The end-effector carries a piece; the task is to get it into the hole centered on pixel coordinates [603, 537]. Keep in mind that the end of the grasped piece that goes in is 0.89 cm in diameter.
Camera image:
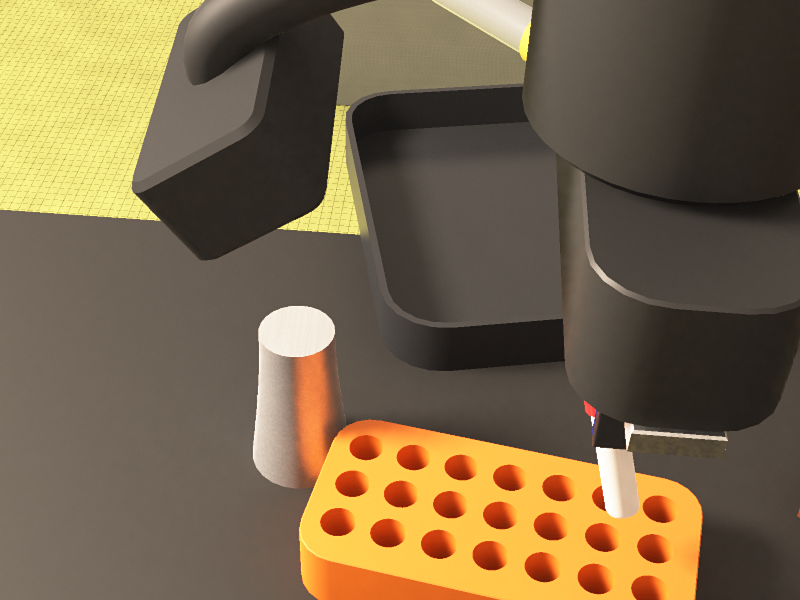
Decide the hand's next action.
Tilt the piece's top 17 degrees to the right and 13 degrees toward the viewer, pivoting on its tip. Shift the piece 3.7 mm to the left and 4.4 mm away from the viewer. Then slide it straight in.
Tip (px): (623, 509)
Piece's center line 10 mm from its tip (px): (618, 477)
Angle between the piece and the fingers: 22 degrees
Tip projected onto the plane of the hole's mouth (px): (613, 552)
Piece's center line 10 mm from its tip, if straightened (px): (628, 484)
